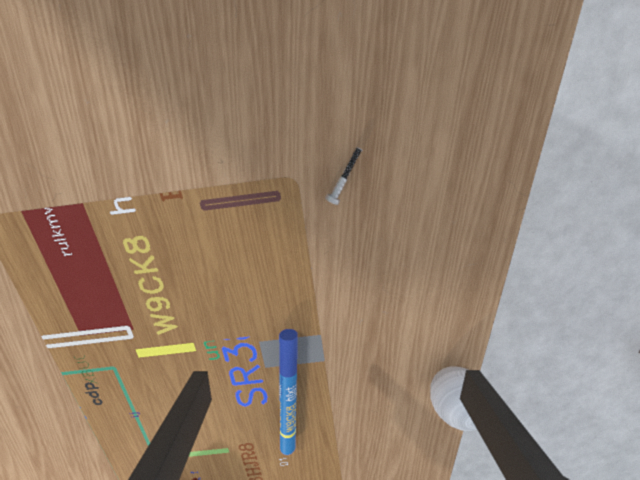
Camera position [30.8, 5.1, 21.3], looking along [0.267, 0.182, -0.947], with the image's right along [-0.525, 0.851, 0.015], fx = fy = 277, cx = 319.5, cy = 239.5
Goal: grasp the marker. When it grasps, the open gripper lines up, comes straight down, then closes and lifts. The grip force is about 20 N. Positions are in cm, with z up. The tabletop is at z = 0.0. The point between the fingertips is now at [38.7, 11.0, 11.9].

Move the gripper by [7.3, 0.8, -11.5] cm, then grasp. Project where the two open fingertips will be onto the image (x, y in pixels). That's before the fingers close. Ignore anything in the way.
[229, 339] and [351, 338]

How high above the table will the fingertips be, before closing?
0.4 cm

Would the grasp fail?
No.
